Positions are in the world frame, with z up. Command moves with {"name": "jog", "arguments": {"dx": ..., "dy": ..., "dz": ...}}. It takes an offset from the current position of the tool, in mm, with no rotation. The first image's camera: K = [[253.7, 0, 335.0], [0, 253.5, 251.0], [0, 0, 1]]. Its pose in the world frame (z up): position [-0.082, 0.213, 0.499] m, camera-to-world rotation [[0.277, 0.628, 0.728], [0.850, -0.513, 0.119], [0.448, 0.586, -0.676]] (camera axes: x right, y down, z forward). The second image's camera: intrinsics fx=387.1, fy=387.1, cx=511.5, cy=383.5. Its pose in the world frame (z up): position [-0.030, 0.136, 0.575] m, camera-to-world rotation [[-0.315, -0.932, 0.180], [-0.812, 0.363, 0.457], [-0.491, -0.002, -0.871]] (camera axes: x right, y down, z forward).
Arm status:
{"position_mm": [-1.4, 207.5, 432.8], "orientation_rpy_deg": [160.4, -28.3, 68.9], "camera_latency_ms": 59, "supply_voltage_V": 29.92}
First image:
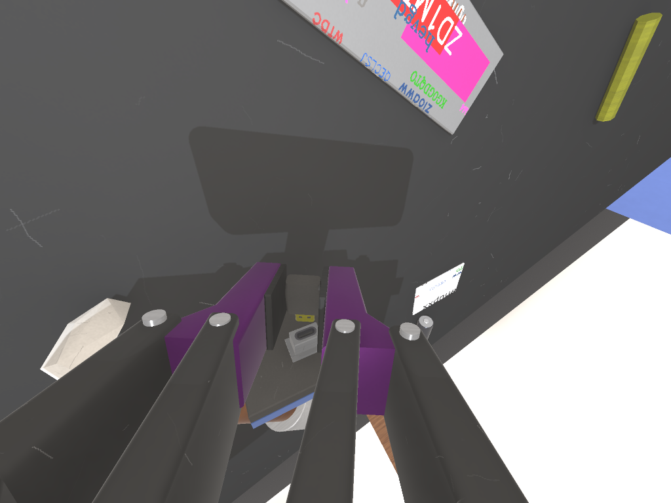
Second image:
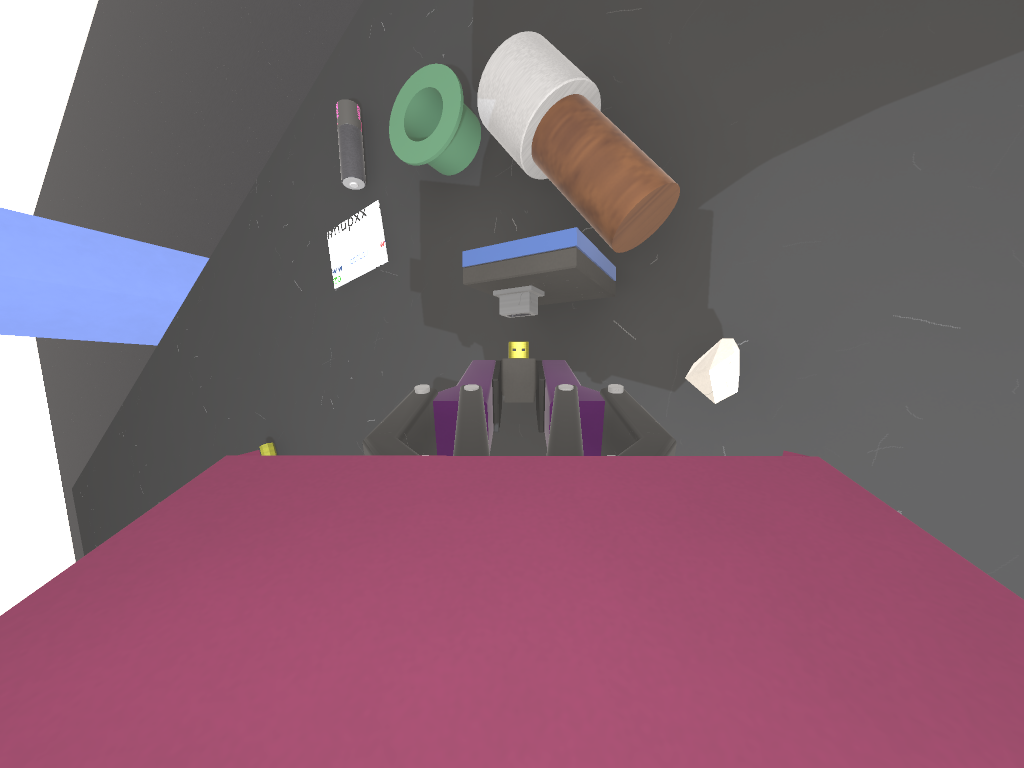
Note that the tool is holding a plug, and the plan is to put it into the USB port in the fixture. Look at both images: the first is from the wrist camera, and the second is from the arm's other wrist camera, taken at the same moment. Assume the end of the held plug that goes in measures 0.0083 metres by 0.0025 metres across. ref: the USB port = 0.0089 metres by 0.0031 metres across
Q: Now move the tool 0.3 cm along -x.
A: {"name": "jog", "arguments": {"dx": -3.0, "dy": 0.0, "dz": 0.0}}
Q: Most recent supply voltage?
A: 29.92 V
